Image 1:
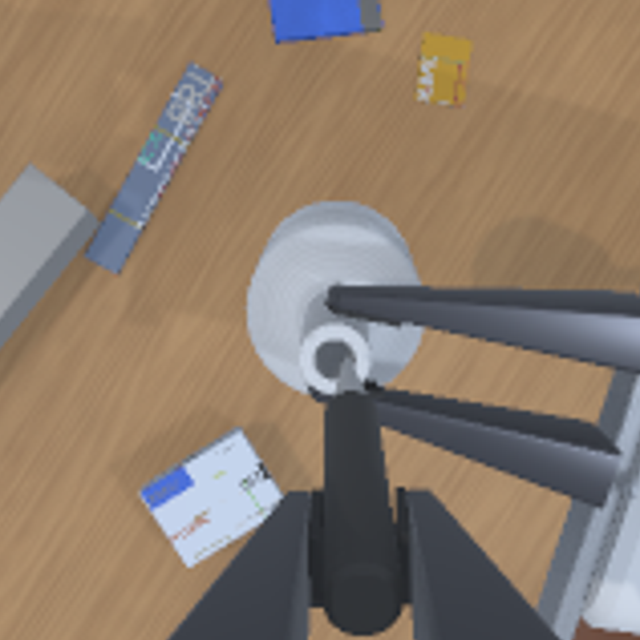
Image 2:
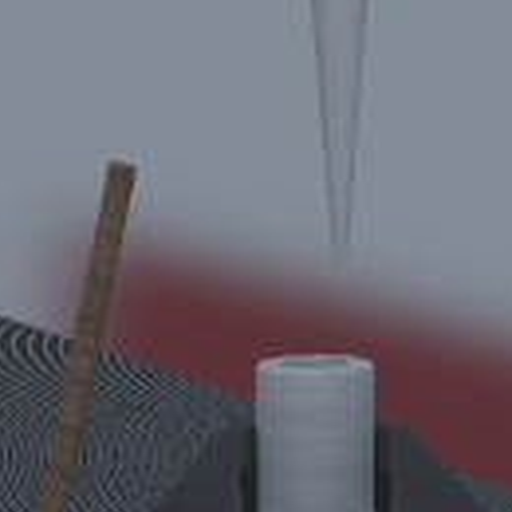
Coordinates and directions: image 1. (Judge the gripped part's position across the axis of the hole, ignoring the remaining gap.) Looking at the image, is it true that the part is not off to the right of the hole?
No

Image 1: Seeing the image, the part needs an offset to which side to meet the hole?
The left

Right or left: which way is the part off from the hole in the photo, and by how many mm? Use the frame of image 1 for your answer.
Right, 2.6 mm

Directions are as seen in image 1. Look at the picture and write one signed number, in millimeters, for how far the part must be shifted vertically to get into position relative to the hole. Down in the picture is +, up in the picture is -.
+2.7 mm
